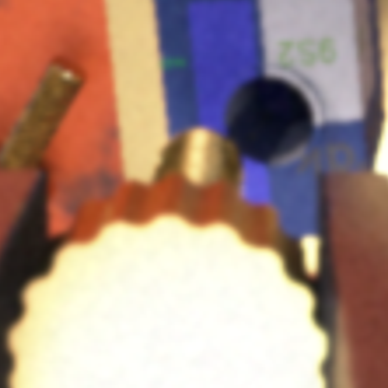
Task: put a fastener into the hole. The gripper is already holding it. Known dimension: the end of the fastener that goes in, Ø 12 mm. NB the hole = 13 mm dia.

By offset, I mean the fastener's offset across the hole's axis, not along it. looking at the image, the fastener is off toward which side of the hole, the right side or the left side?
the left side
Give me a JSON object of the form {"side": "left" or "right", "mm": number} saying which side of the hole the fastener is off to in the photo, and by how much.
{"side": "left", "mm": 7}
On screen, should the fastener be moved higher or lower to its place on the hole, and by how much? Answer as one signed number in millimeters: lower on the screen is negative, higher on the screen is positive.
+4 mm
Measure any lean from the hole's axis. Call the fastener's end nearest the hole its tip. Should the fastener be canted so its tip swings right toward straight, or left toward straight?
Right
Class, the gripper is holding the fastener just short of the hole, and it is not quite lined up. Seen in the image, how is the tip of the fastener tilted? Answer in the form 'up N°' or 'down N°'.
up 5.0°
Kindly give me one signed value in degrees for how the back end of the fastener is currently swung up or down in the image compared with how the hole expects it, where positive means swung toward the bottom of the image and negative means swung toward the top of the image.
+5.0°
